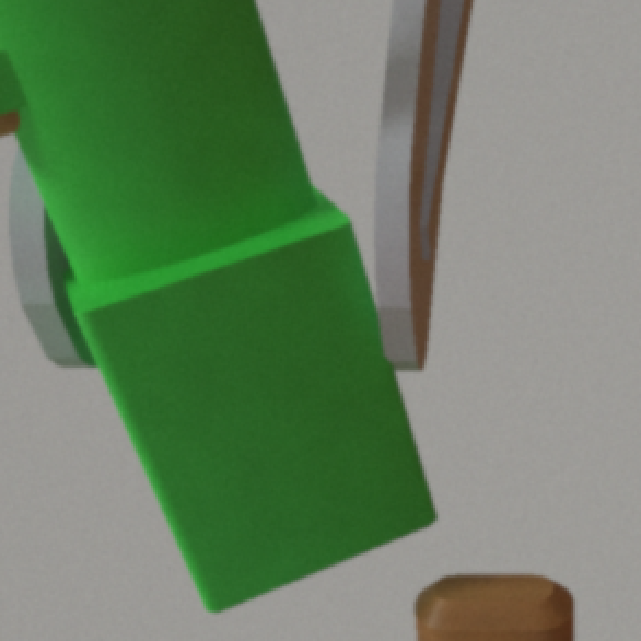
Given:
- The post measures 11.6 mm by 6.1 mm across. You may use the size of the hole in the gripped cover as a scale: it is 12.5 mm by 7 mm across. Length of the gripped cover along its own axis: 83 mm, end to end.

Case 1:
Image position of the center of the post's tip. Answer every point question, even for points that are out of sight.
[493, 587]
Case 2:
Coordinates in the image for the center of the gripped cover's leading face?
[307, 532]
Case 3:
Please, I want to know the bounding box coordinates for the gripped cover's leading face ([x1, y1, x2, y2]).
[181, 457, 441, 619]
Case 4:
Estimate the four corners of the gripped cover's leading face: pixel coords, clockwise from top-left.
[181, 540], [392, 457], [441, 523], [209, 619]
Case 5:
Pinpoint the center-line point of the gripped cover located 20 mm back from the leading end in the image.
[212, 272]
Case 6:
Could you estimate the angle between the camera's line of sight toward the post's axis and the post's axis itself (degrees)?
53°
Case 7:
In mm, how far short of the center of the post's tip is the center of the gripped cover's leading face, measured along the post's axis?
4 mm
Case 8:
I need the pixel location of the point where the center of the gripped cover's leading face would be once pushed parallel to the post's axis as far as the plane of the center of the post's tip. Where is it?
[314, 577]
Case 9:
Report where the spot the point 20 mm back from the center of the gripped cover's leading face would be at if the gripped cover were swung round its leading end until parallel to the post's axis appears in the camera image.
[271, 266]
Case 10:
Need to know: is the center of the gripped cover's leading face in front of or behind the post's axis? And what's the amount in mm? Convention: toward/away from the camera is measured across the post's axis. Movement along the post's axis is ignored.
behind, 3 mm
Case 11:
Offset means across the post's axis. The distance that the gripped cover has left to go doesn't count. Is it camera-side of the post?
No.
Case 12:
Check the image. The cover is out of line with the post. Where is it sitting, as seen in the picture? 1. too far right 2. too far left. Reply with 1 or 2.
2
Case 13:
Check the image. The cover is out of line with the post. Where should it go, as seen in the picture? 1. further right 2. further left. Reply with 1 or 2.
1
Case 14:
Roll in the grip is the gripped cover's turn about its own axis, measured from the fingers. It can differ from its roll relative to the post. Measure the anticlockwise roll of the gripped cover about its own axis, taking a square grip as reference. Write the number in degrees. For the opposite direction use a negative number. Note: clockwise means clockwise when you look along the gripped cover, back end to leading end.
24
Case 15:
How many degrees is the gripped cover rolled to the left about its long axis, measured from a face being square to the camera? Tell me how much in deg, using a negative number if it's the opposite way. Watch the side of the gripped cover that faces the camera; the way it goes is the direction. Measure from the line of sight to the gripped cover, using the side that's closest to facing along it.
-4
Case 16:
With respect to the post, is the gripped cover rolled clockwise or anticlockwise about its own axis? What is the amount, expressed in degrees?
anticlockwise, 25°
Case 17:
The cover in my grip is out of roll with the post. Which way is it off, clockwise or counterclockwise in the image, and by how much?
Counterclockwise, by 25°.
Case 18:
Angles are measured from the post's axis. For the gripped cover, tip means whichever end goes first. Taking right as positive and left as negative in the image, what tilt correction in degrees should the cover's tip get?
-11°
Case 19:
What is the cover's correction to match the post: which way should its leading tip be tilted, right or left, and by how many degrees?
Left, 11 degrees
